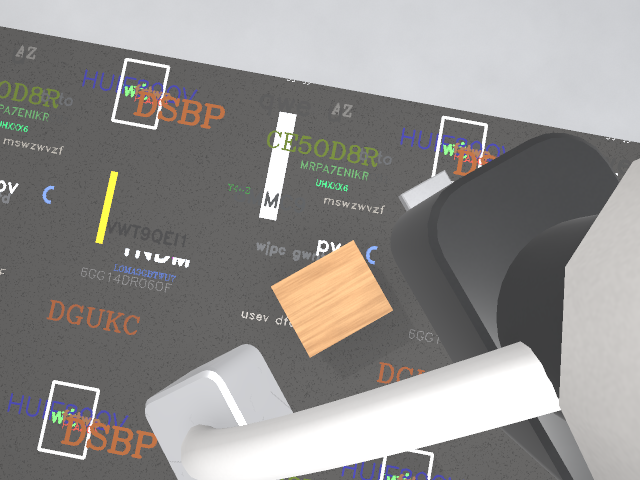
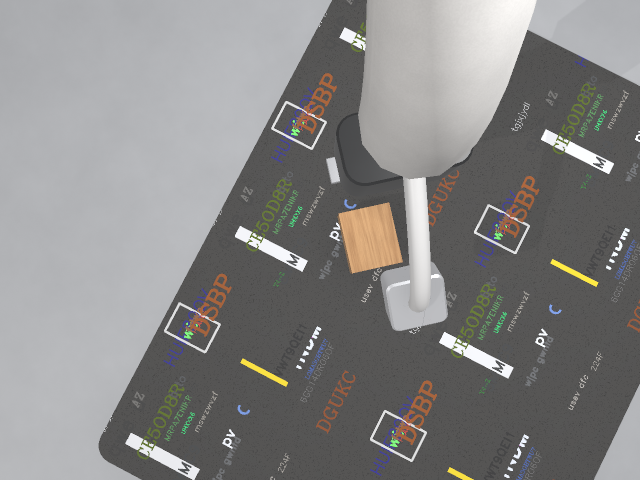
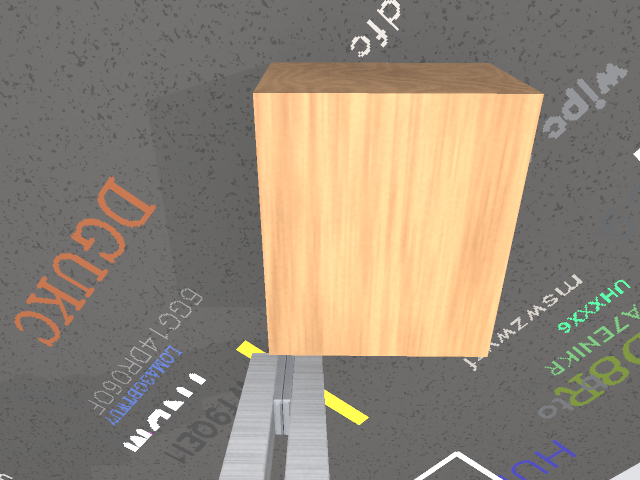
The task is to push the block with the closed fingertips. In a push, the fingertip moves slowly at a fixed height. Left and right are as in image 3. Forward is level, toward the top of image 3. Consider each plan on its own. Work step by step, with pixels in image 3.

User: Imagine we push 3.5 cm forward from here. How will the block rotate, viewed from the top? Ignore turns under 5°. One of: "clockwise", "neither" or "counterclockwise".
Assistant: Center of mass: (379, 209)
Path: (287, 370) to (283, 262)
Looking along the push, its line passes 2.2 cm left of the center of mass.
Pushing on the left turns it clockwise.
Answer: clockwise

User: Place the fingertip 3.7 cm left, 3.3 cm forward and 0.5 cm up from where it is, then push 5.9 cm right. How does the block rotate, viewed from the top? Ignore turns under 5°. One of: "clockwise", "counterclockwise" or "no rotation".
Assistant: Center of mass: (379, 209)
Path: (123, 279) to (371, 281)
Looking along the push, its line passes 1.9 cm right of the center of mass.
Pushing on the right turns it counterclockwise.
Answer: counterclockwise

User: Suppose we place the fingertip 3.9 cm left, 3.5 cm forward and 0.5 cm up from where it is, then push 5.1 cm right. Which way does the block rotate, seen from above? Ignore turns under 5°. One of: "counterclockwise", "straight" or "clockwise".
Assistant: Center of mass: (379, 209)
Path: (115, 273) to (333, 274)
Looking along the push, its line passes 1.8 cm right of the center of mass.
Pushing on the right turns it counterclockwise.
Answer: counterclockwise
